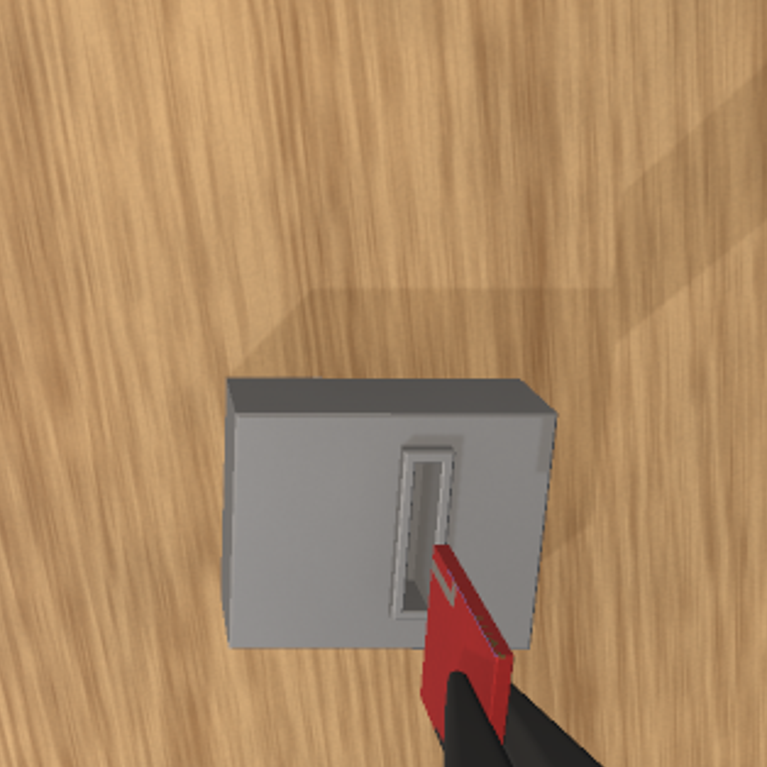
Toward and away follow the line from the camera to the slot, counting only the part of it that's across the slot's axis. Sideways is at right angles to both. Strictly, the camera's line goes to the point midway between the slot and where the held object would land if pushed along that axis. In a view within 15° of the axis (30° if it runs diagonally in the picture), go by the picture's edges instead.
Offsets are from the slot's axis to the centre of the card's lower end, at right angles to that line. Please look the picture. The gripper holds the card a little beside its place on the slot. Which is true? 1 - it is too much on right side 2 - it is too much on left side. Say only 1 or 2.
2
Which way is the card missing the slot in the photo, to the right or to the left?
It's missing it to the left.
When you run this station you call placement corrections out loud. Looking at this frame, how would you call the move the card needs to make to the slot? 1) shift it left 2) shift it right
2
